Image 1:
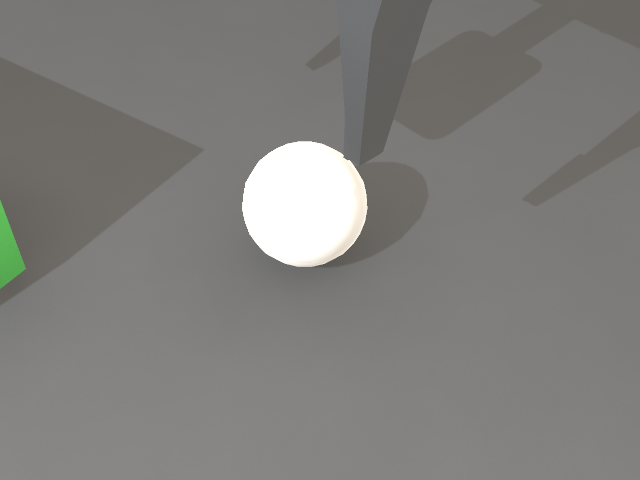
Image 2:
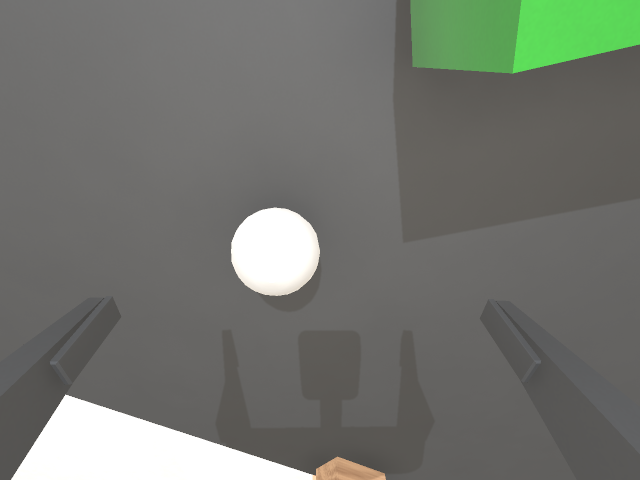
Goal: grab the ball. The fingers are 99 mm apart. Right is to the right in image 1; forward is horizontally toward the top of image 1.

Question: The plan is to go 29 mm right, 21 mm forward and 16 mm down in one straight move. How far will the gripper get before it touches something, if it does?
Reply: All the way
